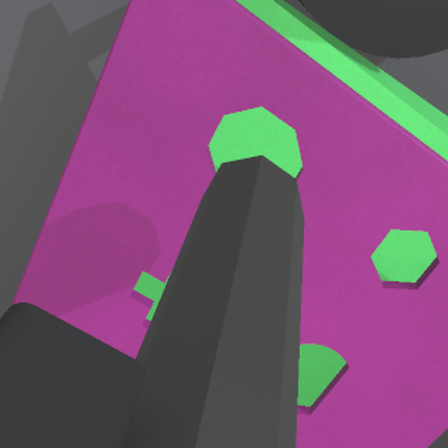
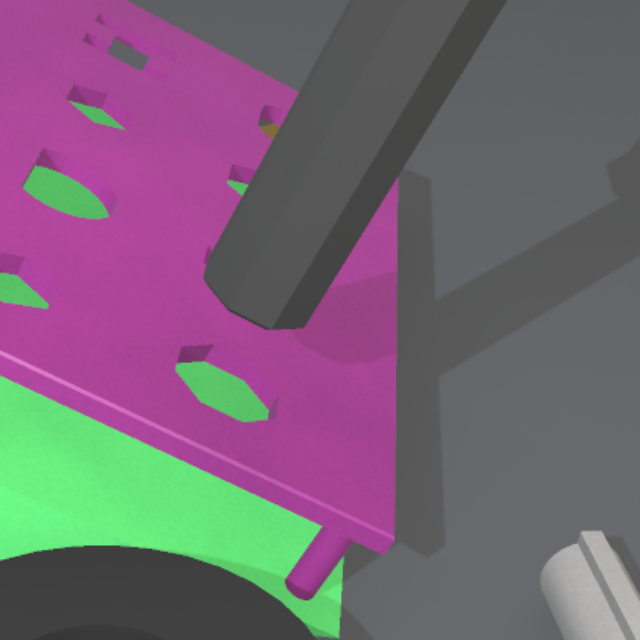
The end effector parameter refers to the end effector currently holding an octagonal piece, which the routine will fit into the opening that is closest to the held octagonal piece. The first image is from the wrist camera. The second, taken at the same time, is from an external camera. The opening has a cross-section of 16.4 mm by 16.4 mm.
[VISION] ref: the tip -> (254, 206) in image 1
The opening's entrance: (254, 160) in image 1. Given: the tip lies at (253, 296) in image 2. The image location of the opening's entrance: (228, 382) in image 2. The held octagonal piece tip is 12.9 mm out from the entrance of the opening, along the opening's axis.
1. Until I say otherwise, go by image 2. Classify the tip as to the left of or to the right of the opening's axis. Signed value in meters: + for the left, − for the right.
0.0032

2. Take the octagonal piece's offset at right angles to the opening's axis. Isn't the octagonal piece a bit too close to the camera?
No

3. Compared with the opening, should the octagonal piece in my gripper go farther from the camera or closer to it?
It should go closer to the camera.

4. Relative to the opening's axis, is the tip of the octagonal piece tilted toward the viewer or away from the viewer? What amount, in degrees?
1 deg away

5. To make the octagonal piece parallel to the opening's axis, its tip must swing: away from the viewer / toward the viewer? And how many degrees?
1 deg toward

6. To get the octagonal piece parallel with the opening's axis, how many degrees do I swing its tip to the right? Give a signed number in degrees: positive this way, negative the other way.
0
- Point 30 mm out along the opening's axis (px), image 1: (237, 221)
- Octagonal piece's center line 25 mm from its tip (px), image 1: (240, 268)
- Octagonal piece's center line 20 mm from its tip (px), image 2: (319, 182)
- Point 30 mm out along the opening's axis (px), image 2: (326, 217)
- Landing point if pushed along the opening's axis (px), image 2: (213, 364)
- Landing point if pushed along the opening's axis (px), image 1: (260, 182)

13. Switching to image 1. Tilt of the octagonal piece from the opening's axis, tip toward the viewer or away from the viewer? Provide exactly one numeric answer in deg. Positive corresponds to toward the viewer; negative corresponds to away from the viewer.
-1

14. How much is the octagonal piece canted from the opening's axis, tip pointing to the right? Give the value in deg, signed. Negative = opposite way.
0
